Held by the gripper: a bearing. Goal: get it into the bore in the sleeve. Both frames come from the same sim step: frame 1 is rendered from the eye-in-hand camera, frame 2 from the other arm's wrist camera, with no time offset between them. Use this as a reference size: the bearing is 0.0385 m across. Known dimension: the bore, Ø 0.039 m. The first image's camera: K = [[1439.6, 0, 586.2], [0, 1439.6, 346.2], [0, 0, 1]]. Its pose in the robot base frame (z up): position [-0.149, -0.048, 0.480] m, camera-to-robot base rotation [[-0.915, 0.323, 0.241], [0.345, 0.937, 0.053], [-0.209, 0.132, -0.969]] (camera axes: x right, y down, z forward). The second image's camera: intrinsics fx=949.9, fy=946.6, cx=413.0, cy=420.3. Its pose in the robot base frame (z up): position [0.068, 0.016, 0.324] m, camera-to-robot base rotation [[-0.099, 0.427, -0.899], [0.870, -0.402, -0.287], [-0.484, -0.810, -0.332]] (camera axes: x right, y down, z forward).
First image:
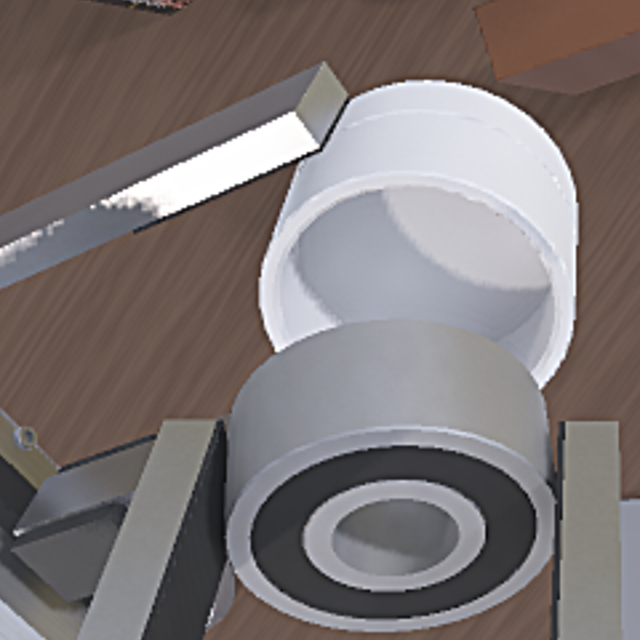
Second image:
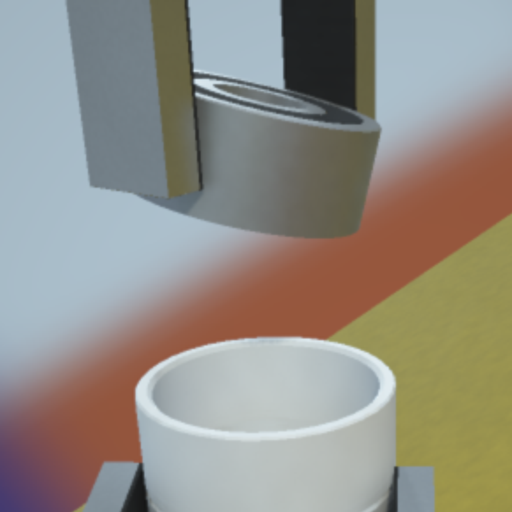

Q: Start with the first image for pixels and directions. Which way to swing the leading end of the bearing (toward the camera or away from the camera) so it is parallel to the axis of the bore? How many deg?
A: Away, 8 degrees
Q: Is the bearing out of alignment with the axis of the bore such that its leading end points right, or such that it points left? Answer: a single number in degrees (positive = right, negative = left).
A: -10
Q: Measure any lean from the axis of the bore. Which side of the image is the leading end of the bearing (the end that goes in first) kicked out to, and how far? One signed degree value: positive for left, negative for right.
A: 10°
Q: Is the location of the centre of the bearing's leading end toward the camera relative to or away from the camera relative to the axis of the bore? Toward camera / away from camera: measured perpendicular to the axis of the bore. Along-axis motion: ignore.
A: Toward
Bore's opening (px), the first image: [417, 310]
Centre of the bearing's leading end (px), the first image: [390, 431]
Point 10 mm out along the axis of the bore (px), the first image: [409, 352]
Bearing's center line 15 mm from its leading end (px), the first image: [395, 528]
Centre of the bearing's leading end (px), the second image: [242, 200]
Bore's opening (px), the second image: [267, 381]
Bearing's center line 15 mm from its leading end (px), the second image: [258, 105]
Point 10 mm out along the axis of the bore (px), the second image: [264, 326]
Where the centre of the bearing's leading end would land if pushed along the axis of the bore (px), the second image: [253, 377]
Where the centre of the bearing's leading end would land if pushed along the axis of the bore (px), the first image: [417, 291]
